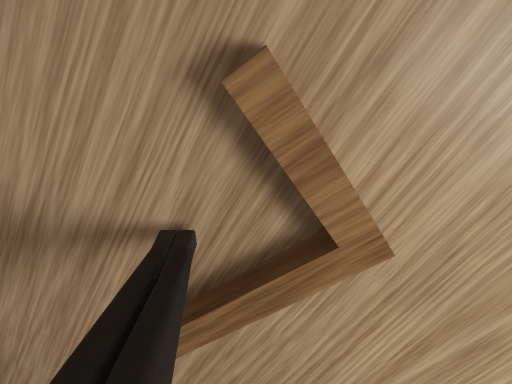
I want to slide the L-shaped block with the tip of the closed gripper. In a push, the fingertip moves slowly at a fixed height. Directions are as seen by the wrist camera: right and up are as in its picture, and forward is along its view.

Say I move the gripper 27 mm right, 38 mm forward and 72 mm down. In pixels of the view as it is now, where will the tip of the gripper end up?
(244, 357)

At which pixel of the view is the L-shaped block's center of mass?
(263, 255)

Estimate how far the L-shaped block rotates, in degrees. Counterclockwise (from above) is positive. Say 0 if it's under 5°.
32

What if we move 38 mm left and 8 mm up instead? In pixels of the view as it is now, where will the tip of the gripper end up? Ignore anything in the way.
(89, 219)

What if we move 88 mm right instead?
(383, 237)
